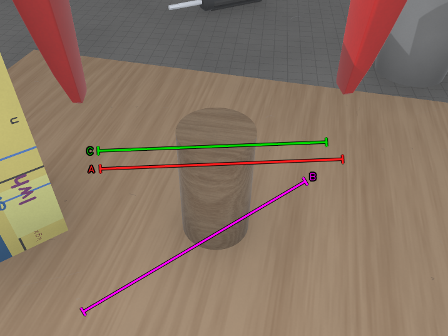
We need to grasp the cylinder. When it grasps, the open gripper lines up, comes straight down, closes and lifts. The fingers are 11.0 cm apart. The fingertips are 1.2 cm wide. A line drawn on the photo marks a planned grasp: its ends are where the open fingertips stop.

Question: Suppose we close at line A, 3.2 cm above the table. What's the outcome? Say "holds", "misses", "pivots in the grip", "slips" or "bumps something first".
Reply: holds
